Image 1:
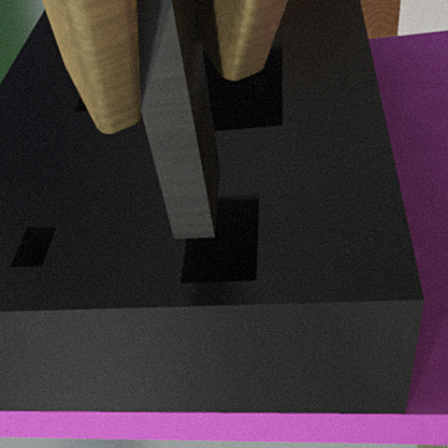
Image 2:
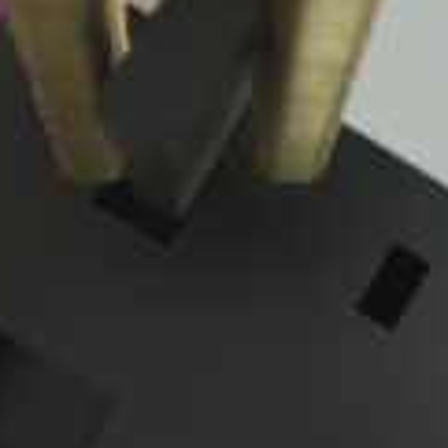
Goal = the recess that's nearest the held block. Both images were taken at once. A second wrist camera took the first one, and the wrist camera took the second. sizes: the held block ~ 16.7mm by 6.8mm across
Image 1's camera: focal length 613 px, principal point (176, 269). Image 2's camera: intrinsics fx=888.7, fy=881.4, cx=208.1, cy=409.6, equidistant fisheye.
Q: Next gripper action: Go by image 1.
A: Tilt the held block's tail end 4.8° away from the camera, pivoting on its leading end. Shift the held block 3.1 mm right. Then guide it straight in.

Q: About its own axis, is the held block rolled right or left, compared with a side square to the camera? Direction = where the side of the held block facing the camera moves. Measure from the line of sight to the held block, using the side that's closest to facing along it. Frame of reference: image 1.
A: left

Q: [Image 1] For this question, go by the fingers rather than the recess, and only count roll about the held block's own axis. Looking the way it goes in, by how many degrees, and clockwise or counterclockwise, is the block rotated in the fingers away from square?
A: It's rotated 30.3° clockwise away from square.

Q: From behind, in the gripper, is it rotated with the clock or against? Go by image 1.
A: with
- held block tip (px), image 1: (198, 202)
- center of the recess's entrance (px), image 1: (222, 235)
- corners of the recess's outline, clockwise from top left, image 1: (192, 197), (259, 193), (256, 280), (180, 283)
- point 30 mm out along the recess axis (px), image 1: (197, 90)
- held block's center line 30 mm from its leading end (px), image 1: (166, 46)
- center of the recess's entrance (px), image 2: (170, 155)
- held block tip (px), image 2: (190, 153)
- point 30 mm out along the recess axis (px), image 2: (155, 132)
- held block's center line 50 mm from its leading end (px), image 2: (188, 45)
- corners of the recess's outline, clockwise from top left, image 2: (170, 65), (251, 110), (169, 248), (89, 203)
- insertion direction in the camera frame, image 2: [0.01, -0.20, 0.98]
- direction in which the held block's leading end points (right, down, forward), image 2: [-0.02, -0.12, 0.99]
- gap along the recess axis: 9.2 mm
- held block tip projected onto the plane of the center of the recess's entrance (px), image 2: (192, 158)
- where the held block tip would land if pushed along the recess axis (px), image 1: (205, 241)
